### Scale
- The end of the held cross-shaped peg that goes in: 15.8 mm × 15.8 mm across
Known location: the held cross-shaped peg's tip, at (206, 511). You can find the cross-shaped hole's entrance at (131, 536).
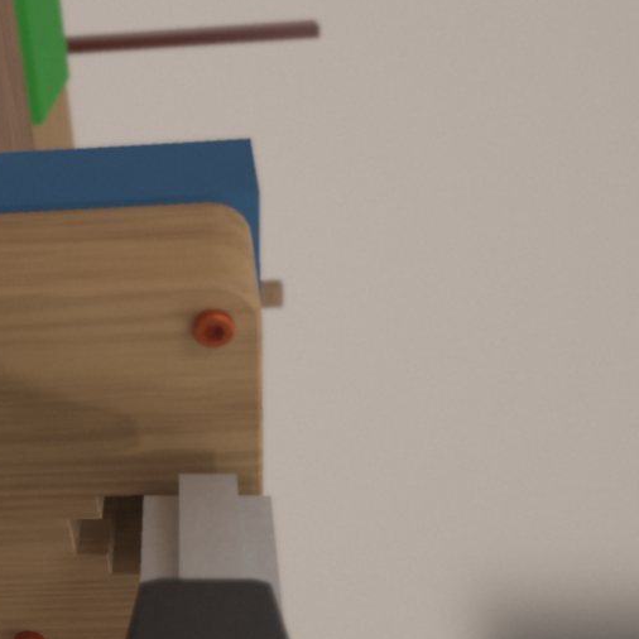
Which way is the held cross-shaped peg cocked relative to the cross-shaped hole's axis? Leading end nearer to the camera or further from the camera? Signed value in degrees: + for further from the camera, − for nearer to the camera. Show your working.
If it were straight, the held cross-shaped peg would be seen about 50° from end-on
It's seen about 57° from end-on
Its back end leans 57 - 50 = 7° further from the camera, so its leading end points nearer to the camera
So: -7

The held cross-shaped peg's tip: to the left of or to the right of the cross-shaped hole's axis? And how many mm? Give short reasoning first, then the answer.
Leading end at (206, 511), cross-shaped hole at (131, 536)
Gap along the axis ≈ 3.3 mm
Pushed straight in, it lands at (206, 490)
Its miss has a component of 73.9 px to the right
Scale that way ≈ 7.46 px/mm
Offset = 73.9 / 7.46 = 9.9 mm
So: right, 9.9 mm

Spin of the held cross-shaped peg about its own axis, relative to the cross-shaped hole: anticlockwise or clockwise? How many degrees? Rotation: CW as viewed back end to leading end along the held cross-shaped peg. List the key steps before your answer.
Across its leading end, its midline runs from (144, 511) to (269, 511)
Matched to the cross-shaped hole, that would run from (145, 513) to (269, 509)
So it's rolled about 3° clockwise
So: clockwise, 3°

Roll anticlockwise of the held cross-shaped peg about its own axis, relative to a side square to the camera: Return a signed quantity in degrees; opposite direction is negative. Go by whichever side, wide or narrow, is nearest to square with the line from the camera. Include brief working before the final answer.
Across its leading end, its midline runs from (144, 511) to (269, 511)
Square to the camera, that would run from (144, 512) to (269, 510)
So it's rolled about 2° clockwise
So: -2

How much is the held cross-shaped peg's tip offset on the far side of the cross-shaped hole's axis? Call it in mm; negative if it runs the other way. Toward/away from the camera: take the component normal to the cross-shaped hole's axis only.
-9.7

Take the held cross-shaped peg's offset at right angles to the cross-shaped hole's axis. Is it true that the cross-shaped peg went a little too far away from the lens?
No
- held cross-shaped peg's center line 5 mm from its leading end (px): (208, 547)
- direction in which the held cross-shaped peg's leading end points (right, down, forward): [0.01, -0.65, 0.76]
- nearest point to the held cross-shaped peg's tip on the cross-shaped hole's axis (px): (130, 557)
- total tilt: 7°
